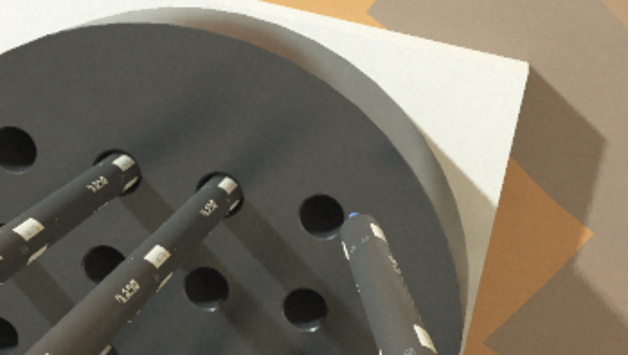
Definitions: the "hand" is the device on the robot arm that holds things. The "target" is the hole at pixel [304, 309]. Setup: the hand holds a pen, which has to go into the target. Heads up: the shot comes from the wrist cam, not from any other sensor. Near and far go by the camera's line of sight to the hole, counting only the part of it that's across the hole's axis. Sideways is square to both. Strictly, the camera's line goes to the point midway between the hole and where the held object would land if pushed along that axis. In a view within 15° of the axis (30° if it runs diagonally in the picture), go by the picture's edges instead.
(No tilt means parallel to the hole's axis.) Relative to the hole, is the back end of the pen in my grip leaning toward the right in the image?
Yes
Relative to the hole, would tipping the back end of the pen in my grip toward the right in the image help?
No
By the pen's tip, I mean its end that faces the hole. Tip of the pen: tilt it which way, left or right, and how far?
15° to the right
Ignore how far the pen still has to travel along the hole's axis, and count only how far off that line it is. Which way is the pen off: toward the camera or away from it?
Toward the camera, 37.1 mm.
